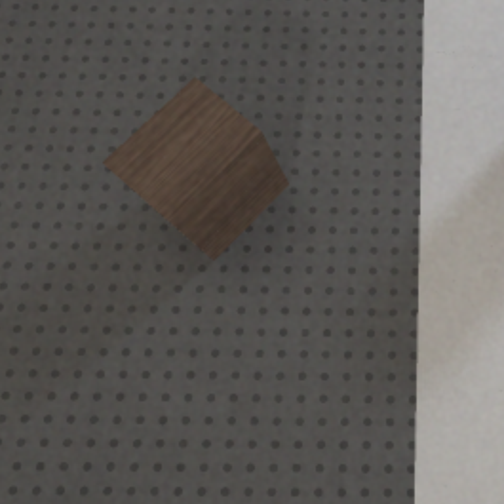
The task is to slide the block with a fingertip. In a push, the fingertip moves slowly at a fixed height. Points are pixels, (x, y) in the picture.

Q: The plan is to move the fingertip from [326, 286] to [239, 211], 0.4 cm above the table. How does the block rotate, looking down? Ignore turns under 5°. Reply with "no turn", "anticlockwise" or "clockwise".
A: no turn
